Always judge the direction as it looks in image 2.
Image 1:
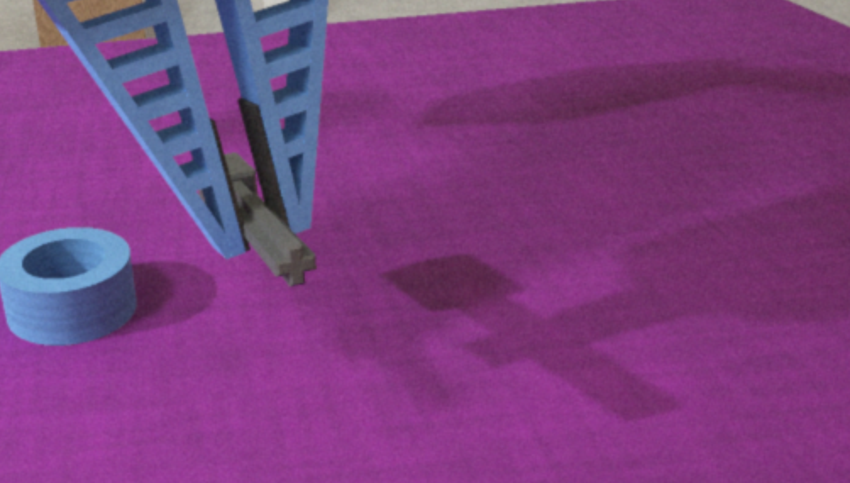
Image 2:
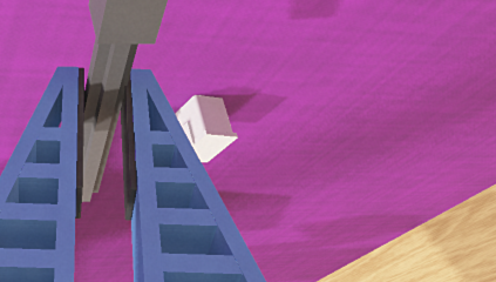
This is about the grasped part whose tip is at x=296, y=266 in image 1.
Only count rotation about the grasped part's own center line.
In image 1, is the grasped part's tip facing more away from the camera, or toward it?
toward

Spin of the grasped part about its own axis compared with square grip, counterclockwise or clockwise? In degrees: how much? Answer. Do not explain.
8.8° counterclockwise

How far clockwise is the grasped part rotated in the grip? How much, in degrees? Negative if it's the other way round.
-8.8
